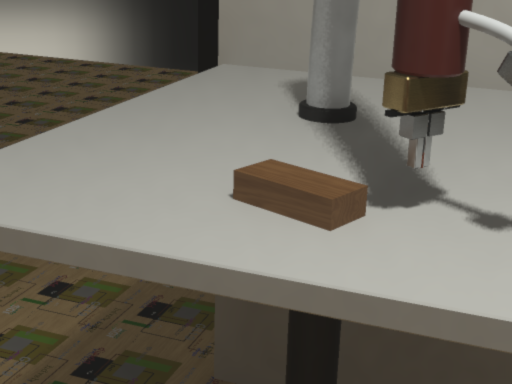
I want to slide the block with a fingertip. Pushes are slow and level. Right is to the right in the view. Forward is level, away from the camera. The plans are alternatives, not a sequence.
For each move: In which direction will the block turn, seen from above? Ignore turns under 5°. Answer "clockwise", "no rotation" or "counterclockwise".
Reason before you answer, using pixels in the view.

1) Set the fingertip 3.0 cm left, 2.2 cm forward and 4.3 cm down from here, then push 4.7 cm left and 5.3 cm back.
Center of mass: [298, 192]
Path: [381, 198] to [342, 214]
Looking along the push, its line passes 5.4 cm left of the center of mass.
Pushing on the left turns it clockwise.
Answer: clockwise

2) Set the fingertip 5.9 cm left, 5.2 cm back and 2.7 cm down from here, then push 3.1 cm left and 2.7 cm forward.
Center of mass: [298, 192]
Path: [365, 206] to [331, 196]
The line of the push goes through the center of mass.
That leaves almost no lever to turn it.
Answer: no rotation

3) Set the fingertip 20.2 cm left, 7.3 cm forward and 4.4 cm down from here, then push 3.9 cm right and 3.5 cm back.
Center of mass: [298, 192]
Path: [222, 179] to [257, 190]
Looking along the push, its line passes 0.1 cm right of the center of mass.
That leaves almost no lever to turn it.
Answer: no rotation

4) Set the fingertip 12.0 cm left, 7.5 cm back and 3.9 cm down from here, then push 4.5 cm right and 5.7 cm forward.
Center of mass: [298, 192]
Path: [303, 225] to [344, 206]
Looking along the push, its line passes 4.9 cm right of the center of mass.
Pushing on the right turns it counterclockwise.
Answer: counterclockwise

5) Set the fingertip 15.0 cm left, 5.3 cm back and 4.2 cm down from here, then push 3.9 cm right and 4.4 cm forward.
Center of mass: [298, 192]
Path: [271, 218] to [308, 204]
Looking along the push, its line passes 1.5 cm right of the center of mass.
Pushing on the right turns it counterclockwise.
Answer: counterclockwise
